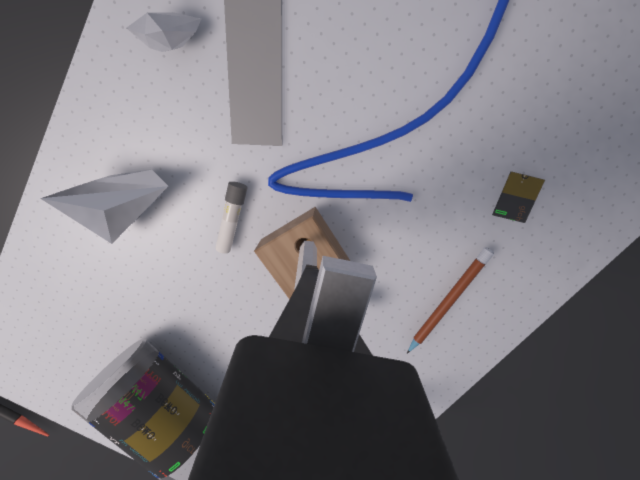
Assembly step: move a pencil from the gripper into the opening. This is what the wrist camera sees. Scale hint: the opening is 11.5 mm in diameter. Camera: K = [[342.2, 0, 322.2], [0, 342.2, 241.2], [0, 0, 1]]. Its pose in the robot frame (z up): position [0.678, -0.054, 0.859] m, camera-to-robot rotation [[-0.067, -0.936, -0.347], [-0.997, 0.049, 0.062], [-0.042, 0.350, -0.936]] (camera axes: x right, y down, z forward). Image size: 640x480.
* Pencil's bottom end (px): [309, 239]
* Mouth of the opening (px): [304, 246]
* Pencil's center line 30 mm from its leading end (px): [308, 256]
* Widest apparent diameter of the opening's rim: 17 px
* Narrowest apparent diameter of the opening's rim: 16 px
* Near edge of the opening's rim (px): [305, 238]
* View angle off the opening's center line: 22°
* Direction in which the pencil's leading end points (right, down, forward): [-0.01, -0.35, 0.94]
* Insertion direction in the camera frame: [0.04, -0.35, 0.94]
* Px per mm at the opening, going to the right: 1.5
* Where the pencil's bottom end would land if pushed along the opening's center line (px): [309, 239]
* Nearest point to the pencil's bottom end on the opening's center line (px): [303, 246]
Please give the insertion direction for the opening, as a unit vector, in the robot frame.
[0.00, 0.00, -1.00]
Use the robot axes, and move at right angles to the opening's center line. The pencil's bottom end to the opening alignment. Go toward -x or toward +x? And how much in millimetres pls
-x, 5 mm
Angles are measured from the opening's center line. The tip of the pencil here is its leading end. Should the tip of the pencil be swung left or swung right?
It should be swung right.
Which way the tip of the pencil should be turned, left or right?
It should be turned to the right.
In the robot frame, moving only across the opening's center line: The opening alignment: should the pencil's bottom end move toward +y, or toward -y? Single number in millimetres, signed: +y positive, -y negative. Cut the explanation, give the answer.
4
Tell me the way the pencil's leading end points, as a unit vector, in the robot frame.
[0.00, 0.05, -1.00]
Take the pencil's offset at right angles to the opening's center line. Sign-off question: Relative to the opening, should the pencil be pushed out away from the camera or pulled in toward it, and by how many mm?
Out away from the camera, 6 mm
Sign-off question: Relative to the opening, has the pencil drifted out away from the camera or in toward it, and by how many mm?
In toward the camera, 6 mm
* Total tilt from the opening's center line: 3°
